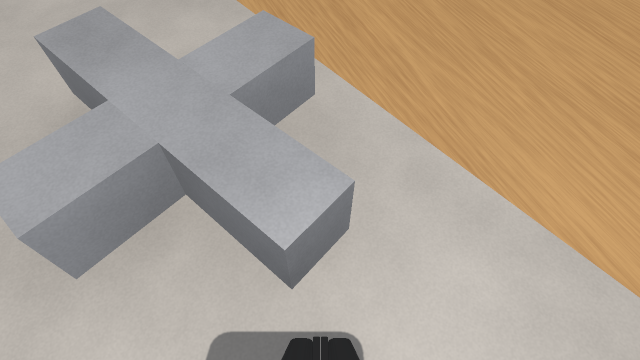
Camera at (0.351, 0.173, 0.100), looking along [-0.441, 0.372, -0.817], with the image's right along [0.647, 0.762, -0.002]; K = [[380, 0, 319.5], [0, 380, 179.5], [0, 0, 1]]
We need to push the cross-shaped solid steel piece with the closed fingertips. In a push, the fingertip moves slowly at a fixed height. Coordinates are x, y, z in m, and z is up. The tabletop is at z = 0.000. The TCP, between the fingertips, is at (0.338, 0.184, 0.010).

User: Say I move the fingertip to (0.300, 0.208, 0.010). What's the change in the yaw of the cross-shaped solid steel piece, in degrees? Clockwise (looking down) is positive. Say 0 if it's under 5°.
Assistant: -14

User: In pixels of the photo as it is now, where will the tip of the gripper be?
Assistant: (297, 183)

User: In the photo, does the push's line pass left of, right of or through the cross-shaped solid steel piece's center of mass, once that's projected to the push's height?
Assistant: Right of it
